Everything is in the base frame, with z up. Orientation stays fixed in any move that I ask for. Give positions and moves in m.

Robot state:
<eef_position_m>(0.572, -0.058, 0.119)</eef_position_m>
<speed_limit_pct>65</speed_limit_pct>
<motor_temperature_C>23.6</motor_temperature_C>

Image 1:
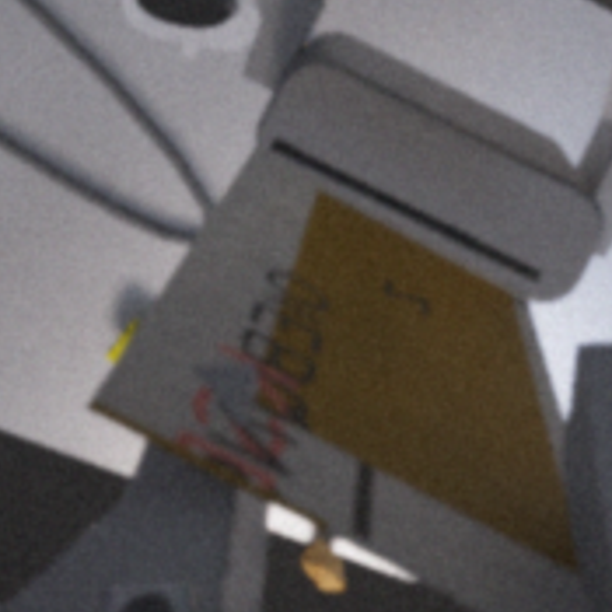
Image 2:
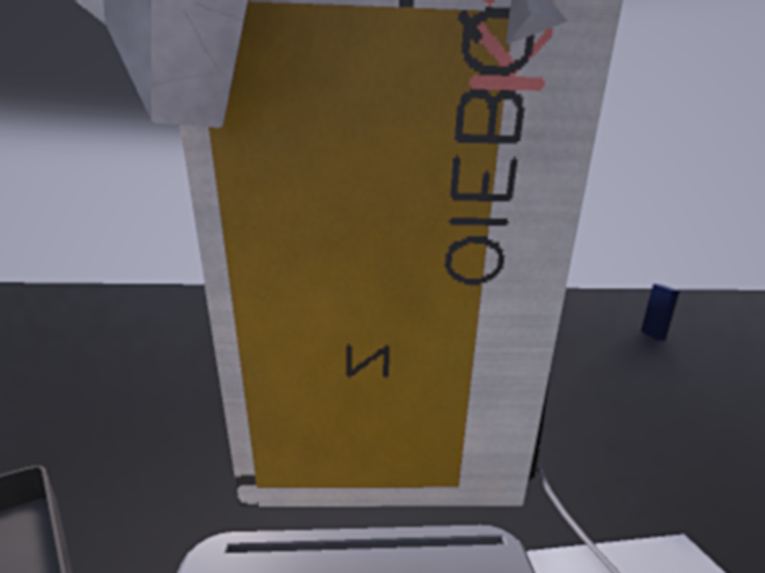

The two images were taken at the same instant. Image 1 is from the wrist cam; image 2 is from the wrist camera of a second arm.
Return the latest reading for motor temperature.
23.6 C
